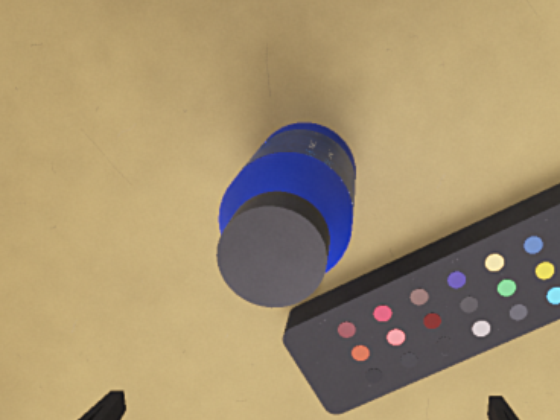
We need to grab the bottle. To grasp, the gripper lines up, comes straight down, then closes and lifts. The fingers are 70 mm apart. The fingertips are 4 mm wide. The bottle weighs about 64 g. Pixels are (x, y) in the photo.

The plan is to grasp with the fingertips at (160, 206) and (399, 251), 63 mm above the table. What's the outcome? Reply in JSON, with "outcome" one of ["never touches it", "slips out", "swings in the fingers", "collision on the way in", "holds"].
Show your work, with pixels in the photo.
Way in: clear.
The fingers overlap it by 21 mm from their tips.
Width at the pads: 34 mm
Once gripped, the pads press on it about 30° from head-on.
Weight: about 64 g
Center of mass: (294, 201), 0 mm horizontally from the middle of where it's gripped
The pads can hold that.
Answer: {"outcome": "holds"}
